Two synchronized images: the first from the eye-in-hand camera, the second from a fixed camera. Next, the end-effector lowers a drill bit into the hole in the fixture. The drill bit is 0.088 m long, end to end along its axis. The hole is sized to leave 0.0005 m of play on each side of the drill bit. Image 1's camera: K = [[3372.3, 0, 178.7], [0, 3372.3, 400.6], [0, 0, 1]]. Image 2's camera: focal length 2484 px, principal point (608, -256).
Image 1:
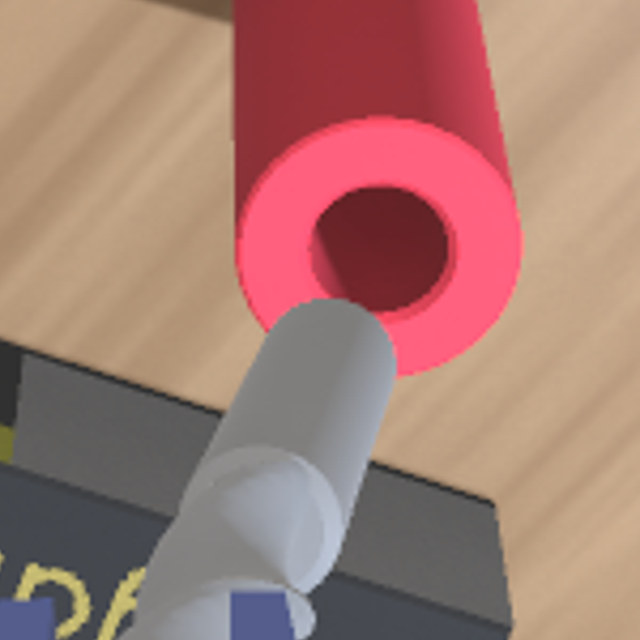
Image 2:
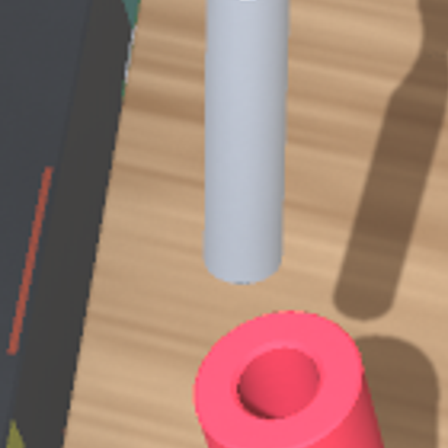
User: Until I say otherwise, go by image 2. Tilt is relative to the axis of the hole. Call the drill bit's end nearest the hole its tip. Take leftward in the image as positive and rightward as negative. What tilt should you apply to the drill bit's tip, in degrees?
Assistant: -13.3°

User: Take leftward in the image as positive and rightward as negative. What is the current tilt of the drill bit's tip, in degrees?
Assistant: 13.3°

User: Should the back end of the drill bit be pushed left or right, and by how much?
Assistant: Left, 13.3°

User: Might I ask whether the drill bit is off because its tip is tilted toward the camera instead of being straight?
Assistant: Yes

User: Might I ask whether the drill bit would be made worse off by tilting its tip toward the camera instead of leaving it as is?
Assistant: Yes

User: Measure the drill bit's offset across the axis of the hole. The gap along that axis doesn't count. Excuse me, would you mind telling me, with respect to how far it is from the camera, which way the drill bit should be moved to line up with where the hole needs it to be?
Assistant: Nearer the camera

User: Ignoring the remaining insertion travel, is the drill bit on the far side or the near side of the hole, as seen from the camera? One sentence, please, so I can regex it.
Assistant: It is on the far side.

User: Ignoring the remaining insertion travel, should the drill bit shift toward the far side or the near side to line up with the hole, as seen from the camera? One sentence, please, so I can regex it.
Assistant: It should shift toward the near side.
